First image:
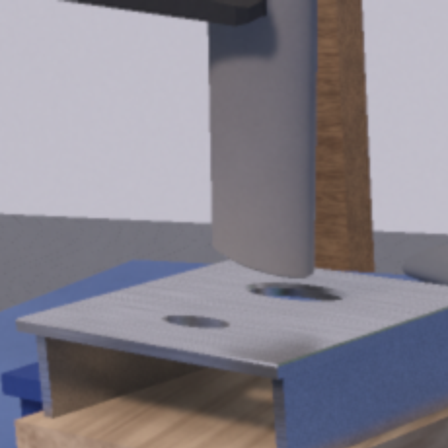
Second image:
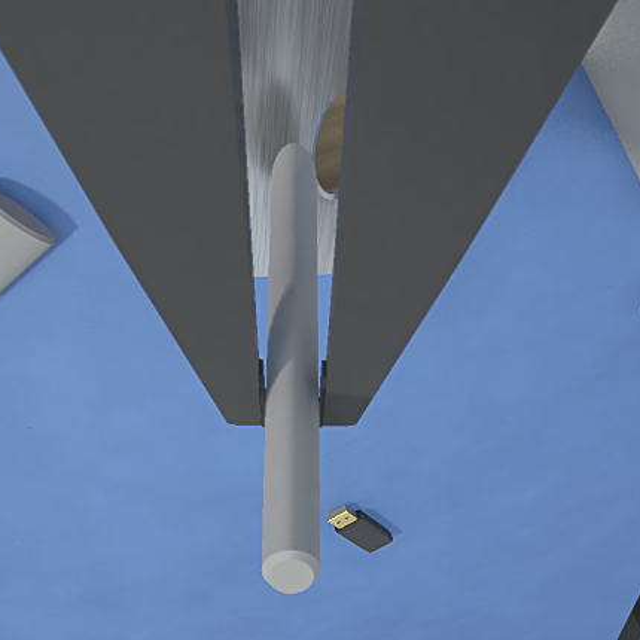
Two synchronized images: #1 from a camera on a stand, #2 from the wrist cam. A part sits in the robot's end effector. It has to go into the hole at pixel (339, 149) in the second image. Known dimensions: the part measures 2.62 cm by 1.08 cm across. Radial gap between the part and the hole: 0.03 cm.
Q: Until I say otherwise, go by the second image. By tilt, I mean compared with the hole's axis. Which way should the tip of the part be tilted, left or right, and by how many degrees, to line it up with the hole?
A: Left, 15 degrees
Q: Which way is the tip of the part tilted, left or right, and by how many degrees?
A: Right, 15 degrees
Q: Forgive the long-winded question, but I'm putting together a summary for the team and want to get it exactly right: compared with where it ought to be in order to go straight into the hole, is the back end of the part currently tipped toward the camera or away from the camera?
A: Away
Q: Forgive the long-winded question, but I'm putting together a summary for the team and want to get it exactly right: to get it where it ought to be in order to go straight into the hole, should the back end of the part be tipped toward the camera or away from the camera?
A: Toward
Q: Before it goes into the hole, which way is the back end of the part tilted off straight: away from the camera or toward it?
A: The back end is tilted 9° away from the camera.
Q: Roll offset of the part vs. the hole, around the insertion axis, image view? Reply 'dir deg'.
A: ccw 6
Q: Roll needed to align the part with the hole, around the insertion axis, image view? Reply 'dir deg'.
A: cw 6
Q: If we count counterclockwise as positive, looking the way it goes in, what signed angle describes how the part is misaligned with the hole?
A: 6°
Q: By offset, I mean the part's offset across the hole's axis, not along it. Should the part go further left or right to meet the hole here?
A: right
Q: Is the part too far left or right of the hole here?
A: left
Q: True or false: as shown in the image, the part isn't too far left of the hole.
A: False
